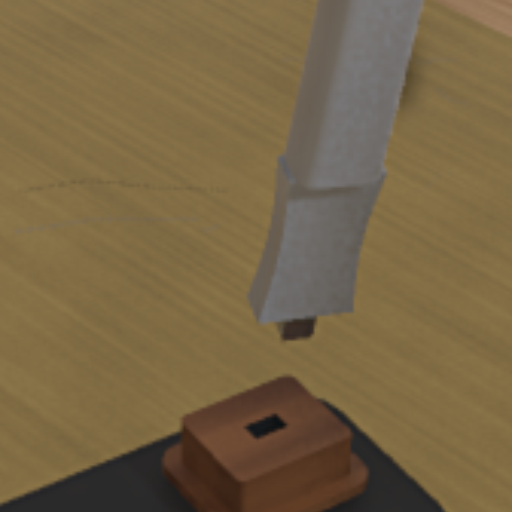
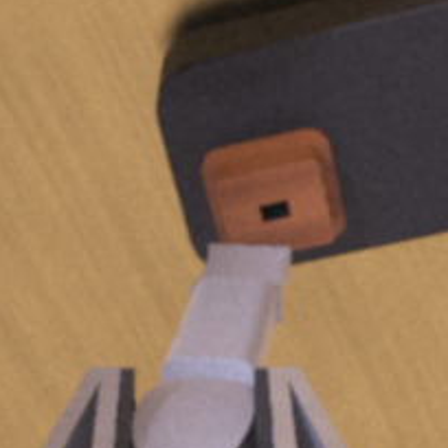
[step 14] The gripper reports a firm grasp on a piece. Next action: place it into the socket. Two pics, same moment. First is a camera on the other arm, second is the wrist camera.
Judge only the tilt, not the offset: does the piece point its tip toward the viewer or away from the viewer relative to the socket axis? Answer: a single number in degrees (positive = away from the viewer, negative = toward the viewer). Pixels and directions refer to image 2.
10
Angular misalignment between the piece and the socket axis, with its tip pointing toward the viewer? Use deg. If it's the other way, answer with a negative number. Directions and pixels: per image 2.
-10
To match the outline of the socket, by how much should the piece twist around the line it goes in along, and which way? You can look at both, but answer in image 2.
Anticlockwise, 14°.
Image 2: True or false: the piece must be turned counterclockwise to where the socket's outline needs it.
True
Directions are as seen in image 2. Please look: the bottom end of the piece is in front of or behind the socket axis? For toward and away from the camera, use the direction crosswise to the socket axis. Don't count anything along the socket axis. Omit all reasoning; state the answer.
behind
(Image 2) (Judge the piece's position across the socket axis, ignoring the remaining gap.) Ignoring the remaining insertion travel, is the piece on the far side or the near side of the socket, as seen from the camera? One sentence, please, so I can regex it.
It is on the far side.
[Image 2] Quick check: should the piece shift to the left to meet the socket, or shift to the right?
It should shift to the right.
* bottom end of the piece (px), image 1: (293, 333)
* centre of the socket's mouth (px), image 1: (266, 426)
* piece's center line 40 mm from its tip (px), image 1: (358, 52)
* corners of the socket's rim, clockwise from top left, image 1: (243, 426), (275, 413), (288, 426), (256, 439)
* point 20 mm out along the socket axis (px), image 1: (269, 278)
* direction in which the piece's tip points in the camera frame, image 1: [-0.22, 0.84, 0.49]
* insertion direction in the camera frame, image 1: [-0.07, 0.92, 0.40]
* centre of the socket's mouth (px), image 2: (275, 211)
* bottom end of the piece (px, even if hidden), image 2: (251, 252)
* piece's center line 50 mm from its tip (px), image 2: (213, 375)
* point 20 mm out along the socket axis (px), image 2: (278, 272)
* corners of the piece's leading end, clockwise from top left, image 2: (240, 245), (263, 246), (262, 259), (240, 258)
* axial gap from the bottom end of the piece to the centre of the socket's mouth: 10.9 mm
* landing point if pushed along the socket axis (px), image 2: (251, 219)
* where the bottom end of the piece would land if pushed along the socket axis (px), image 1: (291, 412)
